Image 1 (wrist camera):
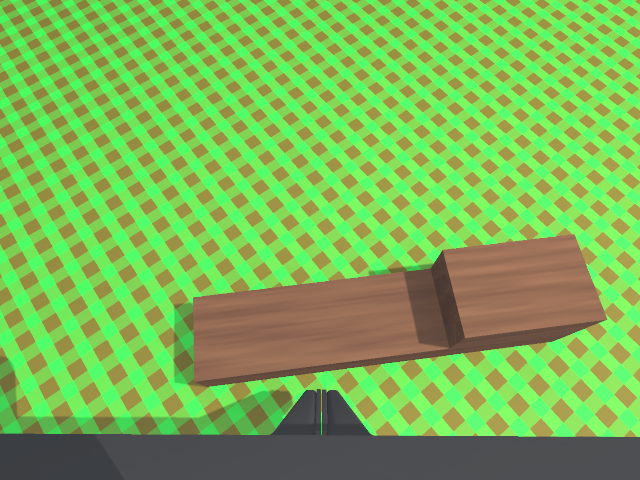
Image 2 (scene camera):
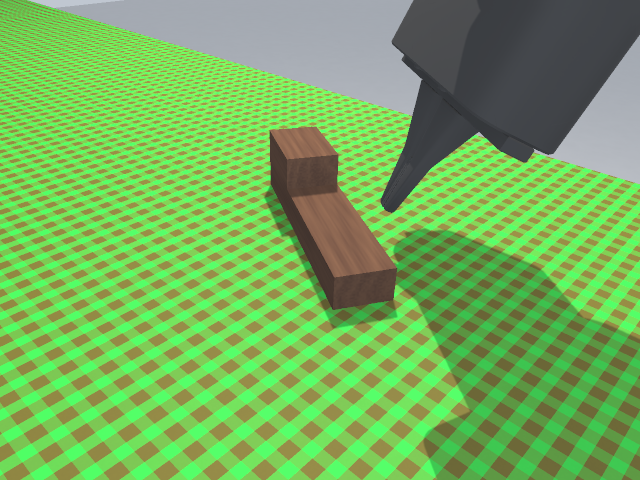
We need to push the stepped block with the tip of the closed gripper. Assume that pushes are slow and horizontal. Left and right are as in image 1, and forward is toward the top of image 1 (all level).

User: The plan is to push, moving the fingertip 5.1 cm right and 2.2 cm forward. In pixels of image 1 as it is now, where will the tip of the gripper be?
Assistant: (476, 327)

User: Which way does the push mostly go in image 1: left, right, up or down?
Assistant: right

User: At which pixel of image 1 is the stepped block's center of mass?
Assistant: (410, 313)

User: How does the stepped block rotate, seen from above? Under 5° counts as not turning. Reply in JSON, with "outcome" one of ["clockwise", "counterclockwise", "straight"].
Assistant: {"outcome": "counterclockwise"}

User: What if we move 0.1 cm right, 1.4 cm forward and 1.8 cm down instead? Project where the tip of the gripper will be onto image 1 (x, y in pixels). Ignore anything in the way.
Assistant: (323, 359)

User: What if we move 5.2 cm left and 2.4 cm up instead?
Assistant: (125, 390)

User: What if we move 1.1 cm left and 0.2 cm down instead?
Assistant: (287, 398)

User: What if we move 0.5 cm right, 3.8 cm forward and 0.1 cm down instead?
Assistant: (334, 281)

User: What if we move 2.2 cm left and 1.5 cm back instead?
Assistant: (246, 452)

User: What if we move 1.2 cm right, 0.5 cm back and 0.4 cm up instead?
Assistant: (361, 414)
